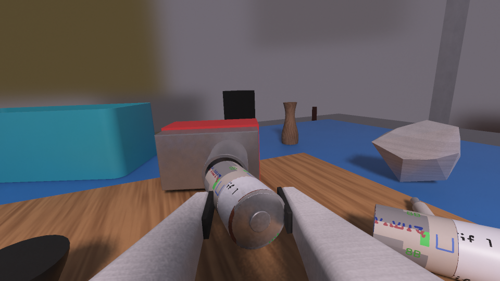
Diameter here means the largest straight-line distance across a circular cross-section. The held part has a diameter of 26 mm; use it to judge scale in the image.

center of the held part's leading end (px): (225, 181)
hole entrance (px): (225, 176)
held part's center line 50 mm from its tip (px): (259, 220)
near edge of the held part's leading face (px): (228, 160)
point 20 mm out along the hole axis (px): (222, 190)
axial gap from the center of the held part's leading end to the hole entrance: 8.6 mm
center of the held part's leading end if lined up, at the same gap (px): (224, 182)
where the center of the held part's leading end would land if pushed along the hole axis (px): (226, 175)

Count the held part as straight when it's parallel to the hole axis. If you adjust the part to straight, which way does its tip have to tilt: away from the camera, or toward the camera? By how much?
Toward the camera, 8 degrees

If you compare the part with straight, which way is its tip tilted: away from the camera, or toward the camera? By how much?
Away from the camera, 8 degrees

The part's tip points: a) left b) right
a

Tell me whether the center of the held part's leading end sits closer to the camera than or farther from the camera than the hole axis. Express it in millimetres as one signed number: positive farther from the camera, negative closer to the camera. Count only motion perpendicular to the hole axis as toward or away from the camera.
-0.8

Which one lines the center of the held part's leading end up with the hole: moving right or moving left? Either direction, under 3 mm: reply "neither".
neither

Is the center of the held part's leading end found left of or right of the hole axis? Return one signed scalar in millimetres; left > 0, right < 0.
-0.6
